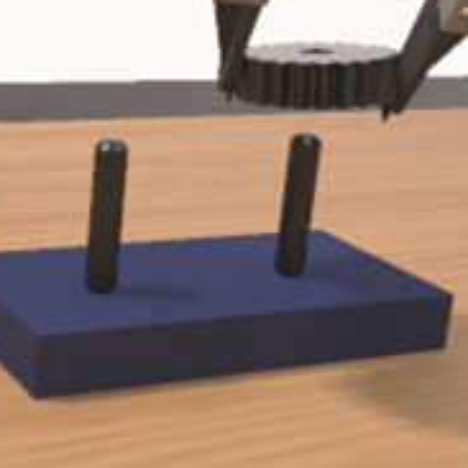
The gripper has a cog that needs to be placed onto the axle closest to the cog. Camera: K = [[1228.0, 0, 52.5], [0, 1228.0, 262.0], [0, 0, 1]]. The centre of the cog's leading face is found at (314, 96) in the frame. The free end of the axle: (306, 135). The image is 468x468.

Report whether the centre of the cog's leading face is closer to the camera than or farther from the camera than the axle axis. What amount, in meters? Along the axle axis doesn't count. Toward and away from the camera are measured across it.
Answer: Hard to tell from this view: probably between 0.0100 m closer and 0.0080 m farther. I'd look again from closer, or from another side.

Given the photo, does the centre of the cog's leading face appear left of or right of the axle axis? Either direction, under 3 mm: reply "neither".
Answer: neither

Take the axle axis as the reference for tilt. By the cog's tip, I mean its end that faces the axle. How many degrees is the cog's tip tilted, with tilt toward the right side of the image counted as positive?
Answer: 5.4°
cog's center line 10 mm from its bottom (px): (315, 66)
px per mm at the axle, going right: 3.0
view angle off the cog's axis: 80.0°
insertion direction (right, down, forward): [-0.07, 0.95, 0.31]
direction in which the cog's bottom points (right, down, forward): [0.03, 0.95, 0.30]
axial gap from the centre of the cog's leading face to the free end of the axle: 0.0129 m
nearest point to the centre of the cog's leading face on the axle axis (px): (311, 96)
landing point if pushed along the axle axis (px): (309, 134)
